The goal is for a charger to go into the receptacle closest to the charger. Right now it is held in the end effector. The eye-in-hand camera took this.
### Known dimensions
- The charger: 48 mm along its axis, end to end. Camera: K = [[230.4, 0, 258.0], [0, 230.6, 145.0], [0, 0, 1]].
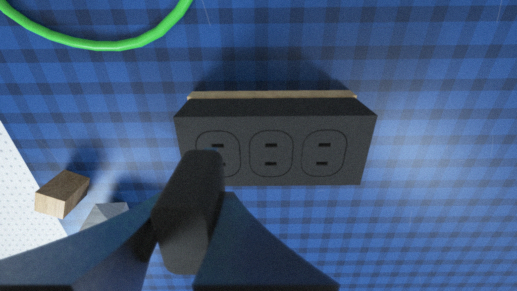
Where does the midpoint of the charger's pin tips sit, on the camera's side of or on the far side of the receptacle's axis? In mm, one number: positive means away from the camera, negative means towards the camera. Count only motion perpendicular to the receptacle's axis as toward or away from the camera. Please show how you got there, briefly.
Leading end at (212, 160), receptacle at (218, 155)
Gap along the axis ≈ 22.4 mm
Pushed straight in, it lands at (219, 139)
Its miss has a component of 15.7 px towards the camera
Scale that way ≈ 1.5 px/mm
Offset = 15.7 / 1.5 = 10.5 mm
Answer: -10.5

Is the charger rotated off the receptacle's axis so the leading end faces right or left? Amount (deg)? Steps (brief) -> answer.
Leading end at (212, 160)
30 mm back along its center line: (198, 203)
If it were straight, that would be at (198, 203)
The difference has a component of 0.8 px left
At about 2.77 px/mm, that's 0.8 / 2.77 = 0.3 mm
Its back end leans asin(0.3 / 30) = 1° that way, so its leading end points right
Answer: right, 1°

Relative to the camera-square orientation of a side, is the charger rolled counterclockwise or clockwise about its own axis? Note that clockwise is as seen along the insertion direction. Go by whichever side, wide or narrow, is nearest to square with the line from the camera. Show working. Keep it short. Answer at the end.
Across its leading end, its midline runs from (206, 160) to (219, 160)
Square to the camera, that would run from (206, 158) to (219, 162)
So it's rolled about 21° counterclockwise
Answer: counterclockwise

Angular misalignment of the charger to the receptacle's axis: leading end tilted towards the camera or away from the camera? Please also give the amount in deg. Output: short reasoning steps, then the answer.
If it were straight, the charger would be seen about 34° from end-on
It's seen about 33° from end-on
Its back end leans 34 - 33 = 1° towards the camera, so its leading end points away from the camera
Answer: away, 1°

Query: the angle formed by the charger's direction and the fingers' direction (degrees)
1°

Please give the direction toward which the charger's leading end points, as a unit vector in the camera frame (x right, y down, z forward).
[0.00, -0.47, 0.88]
